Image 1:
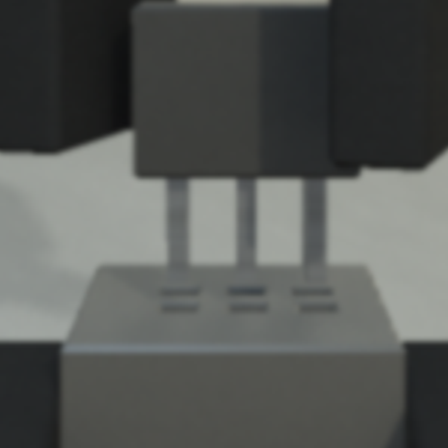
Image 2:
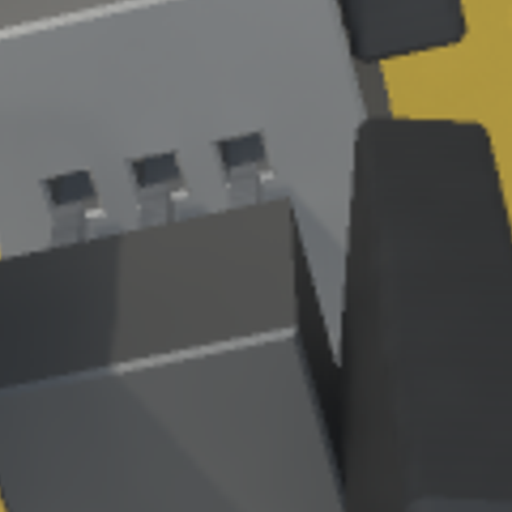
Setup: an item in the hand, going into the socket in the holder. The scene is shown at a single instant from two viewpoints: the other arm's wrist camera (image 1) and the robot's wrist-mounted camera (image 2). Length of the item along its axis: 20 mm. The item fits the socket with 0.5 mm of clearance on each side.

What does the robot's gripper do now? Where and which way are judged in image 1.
It's lined up and straight, so slide it straight in.

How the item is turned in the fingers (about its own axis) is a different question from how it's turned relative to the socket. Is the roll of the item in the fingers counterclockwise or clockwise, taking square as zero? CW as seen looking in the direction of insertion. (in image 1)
Counterclockwise

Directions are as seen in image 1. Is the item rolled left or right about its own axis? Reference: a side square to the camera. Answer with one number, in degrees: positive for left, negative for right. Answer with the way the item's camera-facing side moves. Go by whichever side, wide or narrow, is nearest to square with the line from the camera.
-1
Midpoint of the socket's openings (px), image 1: (246, 298)
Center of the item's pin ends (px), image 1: (246, 273)
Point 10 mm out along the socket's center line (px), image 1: (247, 166)
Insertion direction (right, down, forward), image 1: [0.00, 1.00, 0.06]
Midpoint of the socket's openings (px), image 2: (169, 216)
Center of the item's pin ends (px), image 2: (169, 234)
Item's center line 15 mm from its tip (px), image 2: (162, 394)
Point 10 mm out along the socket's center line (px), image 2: (165, 316)
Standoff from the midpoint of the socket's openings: 1.9 mm
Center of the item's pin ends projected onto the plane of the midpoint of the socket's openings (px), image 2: (170, 216)
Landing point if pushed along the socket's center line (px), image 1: (246, 298)

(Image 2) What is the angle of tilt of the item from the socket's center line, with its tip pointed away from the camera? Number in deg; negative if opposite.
0
